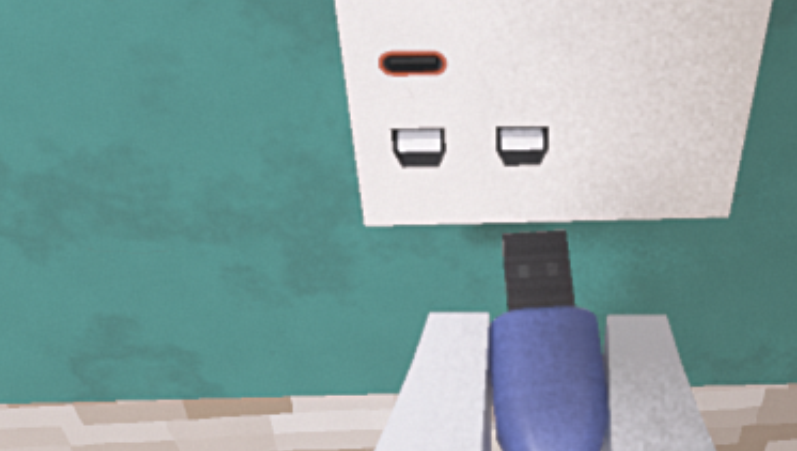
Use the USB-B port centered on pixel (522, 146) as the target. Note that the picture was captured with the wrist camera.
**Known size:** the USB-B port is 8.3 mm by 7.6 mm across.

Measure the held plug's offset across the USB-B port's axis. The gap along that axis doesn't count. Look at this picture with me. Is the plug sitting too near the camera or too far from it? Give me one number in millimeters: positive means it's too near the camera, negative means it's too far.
+7.9 mm

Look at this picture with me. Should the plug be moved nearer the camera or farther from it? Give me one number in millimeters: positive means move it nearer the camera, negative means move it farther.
-7.9 mm

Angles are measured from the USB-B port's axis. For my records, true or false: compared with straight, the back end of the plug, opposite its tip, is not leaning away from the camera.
False

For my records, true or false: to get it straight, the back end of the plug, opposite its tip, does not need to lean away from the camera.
True
